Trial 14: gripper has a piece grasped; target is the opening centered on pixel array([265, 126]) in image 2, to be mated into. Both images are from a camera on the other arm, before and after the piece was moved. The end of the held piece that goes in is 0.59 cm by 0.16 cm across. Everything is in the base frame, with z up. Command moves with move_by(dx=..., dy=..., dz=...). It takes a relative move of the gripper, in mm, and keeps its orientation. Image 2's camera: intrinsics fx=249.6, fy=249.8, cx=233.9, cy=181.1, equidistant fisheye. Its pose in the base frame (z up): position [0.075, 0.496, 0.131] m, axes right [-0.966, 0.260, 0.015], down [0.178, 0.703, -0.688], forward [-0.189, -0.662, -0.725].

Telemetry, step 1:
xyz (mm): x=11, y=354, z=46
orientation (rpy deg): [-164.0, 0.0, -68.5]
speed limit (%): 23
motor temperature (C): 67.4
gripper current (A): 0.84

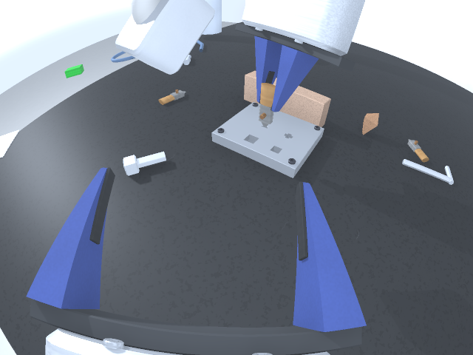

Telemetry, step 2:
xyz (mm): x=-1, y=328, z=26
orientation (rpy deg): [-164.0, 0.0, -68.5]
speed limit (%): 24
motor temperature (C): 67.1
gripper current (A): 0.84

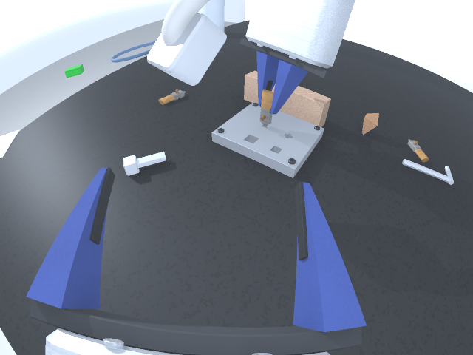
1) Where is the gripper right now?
x=-1, y=328, z=26
